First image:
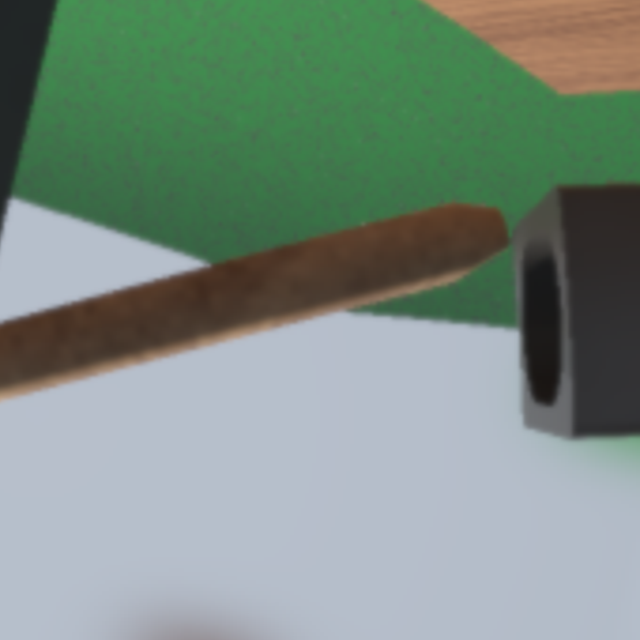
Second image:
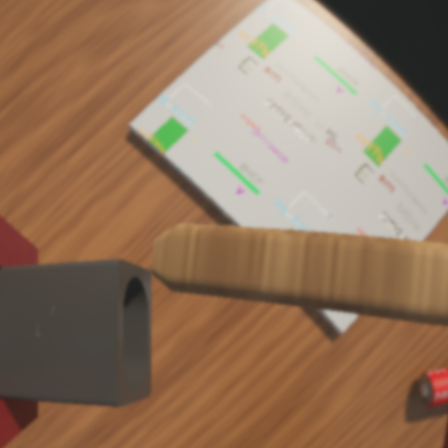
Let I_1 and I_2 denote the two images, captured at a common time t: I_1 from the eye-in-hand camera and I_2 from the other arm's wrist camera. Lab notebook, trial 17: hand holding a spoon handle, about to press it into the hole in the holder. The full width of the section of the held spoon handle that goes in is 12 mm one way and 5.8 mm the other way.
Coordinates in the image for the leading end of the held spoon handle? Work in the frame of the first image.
(495, 232)

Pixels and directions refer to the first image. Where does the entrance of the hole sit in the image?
(539, 320)

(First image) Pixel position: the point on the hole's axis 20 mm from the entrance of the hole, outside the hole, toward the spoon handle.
(266, 333)

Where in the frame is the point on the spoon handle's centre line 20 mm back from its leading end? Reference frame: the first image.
(270, 290)

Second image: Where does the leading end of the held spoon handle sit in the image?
(157, 256)

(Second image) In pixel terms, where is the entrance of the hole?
(136, 333)

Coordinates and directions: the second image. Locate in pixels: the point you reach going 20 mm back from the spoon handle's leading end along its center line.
(265, 264)

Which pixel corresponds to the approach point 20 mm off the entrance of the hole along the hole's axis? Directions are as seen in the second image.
(261, 333)

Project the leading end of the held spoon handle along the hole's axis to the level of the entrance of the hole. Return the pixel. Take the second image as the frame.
(152, 256)

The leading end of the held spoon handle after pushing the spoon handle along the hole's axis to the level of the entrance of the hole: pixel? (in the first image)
(507, 231)

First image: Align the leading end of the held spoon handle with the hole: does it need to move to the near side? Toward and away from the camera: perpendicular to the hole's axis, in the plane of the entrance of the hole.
yes

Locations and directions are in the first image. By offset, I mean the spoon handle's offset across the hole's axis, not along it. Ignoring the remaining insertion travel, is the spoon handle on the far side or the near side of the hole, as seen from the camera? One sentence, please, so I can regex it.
It is on the far side.

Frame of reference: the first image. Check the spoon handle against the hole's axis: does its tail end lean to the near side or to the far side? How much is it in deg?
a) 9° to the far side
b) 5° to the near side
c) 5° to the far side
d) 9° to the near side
d

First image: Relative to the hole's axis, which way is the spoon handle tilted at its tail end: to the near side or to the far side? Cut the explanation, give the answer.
near side

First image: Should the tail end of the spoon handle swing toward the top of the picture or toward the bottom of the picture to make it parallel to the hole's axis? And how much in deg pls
up, 11°

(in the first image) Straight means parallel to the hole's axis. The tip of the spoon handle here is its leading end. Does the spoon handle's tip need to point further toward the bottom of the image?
Yes
